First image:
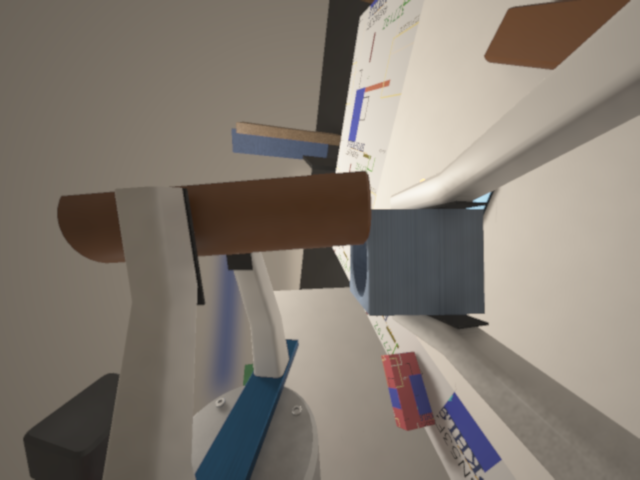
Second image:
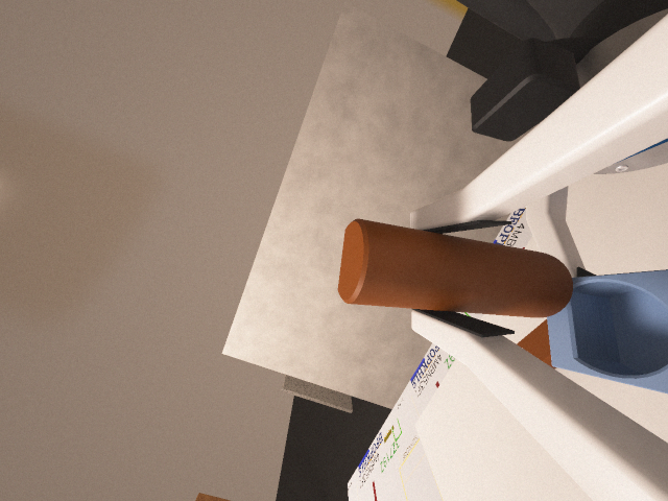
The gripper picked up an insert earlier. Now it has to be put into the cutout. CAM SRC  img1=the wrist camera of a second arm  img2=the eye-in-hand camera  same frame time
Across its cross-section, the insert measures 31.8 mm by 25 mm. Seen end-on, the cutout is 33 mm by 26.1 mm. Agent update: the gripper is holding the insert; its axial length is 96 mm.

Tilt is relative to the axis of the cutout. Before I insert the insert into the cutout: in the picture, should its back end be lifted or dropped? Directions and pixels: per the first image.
Lifted

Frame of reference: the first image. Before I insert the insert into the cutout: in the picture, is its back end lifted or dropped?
Dropped

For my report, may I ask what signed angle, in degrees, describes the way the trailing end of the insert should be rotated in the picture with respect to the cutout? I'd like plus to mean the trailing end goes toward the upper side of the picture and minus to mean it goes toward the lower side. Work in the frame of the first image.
+4°

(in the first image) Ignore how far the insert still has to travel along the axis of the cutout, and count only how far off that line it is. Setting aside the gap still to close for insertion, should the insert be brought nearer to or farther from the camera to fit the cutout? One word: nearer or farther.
farther

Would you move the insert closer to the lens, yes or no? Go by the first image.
No

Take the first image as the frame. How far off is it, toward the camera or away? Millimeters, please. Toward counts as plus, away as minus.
+15.9 mm

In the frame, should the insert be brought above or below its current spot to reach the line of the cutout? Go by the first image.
Below

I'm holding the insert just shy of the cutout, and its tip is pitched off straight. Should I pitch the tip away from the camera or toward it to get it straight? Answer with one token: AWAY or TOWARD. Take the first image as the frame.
AWAY

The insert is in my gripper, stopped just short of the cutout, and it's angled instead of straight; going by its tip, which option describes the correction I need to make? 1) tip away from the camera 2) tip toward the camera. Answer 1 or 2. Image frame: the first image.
1
